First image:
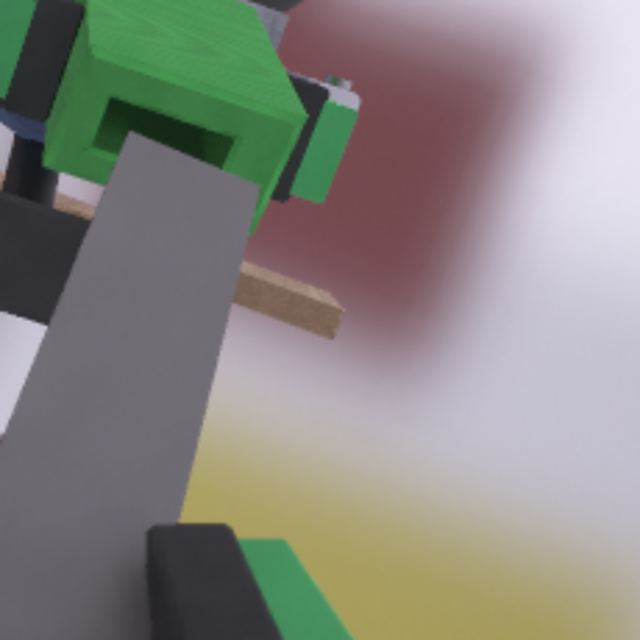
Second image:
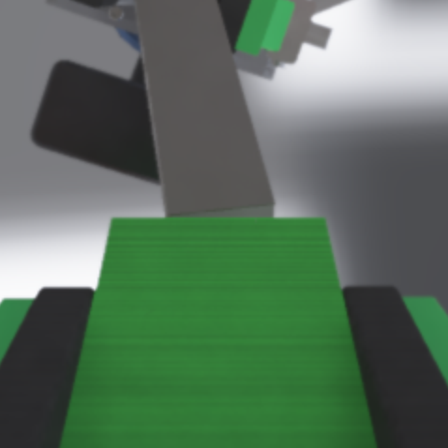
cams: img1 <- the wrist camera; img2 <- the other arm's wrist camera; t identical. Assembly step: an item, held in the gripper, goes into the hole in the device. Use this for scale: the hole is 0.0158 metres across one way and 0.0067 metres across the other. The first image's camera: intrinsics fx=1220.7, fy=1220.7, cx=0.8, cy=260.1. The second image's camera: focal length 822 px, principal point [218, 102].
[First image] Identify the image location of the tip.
[184, 178]

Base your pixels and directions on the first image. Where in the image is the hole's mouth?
[163, 144]

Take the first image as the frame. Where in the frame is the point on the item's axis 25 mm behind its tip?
[137, 321]

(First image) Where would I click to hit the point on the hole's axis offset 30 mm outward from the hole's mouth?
[181, 254]

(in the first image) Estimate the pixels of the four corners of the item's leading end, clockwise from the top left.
[130, 129], [260, 185], [237, 226], [111, 172]

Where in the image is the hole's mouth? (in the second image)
[209, 263]

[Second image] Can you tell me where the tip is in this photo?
[222, 224]

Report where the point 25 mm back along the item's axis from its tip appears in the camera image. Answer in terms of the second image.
[198, 113]

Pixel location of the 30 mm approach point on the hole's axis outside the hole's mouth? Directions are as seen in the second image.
[211, 158]

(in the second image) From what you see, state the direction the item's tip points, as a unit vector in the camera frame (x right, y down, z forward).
[0.16, 0.63, -0.76]

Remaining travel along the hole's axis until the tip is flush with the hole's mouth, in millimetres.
10.2 mm

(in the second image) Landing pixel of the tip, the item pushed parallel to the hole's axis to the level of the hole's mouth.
[222, 265]

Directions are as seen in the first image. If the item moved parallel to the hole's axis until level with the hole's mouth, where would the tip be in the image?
[178, 146]

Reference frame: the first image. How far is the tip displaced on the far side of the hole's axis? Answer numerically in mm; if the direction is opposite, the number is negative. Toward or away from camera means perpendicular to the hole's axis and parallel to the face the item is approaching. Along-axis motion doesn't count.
0.5

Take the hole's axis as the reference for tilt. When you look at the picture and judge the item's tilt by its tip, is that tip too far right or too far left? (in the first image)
The tip is too far right.

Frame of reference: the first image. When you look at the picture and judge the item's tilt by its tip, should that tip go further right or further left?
The tip should go further left.

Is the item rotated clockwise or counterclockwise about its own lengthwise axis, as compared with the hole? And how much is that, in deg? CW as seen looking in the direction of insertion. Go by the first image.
1° clockwise

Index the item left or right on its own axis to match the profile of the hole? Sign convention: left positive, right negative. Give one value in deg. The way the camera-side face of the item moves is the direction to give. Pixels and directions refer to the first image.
1

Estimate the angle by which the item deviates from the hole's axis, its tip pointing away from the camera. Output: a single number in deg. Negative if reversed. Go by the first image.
-9

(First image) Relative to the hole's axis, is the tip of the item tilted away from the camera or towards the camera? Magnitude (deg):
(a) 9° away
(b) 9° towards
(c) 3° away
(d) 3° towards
b

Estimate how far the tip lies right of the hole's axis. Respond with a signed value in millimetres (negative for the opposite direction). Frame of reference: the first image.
1.7

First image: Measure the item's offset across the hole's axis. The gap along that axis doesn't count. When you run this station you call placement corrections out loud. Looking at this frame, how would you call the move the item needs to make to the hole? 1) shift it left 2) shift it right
1
